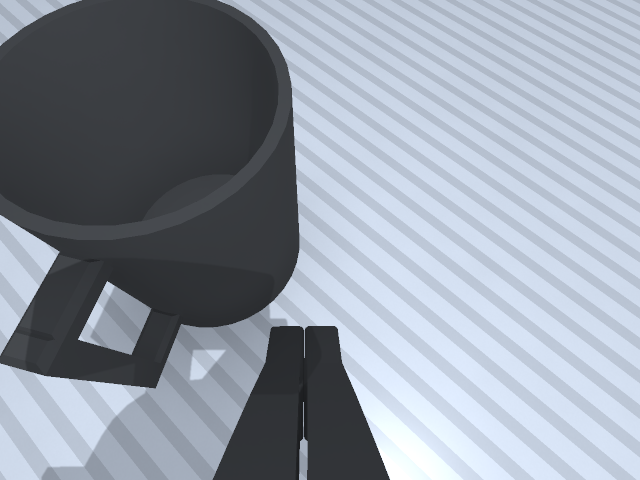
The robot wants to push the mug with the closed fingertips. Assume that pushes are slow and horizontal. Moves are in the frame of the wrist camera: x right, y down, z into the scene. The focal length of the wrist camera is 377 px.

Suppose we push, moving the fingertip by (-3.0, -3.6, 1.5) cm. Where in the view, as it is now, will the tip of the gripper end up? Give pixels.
(210, 223)

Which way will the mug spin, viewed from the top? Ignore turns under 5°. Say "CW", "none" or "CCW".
none

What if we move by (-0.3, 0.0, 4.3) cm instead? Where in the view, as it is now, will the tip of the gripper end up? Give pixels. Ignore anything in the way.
(301, 319)

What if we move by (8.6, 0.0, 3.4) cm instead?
(545, 324)

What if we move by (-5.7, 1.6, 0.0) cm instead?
(97, 409)

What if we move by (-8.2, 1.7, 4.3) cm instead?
(96, 361)
